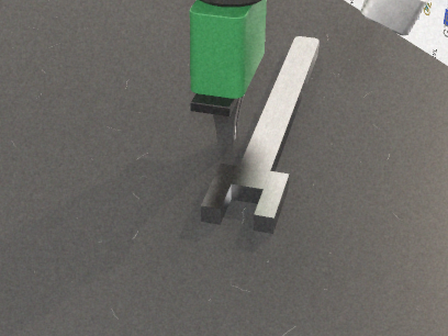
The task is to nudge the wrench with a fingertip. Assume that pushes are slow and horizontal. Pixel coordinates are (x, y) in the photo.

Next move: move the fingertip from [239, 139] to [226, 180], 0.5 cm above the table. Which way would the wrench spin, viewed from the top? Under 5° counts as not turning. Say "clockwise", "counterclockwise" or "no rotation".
no rotation
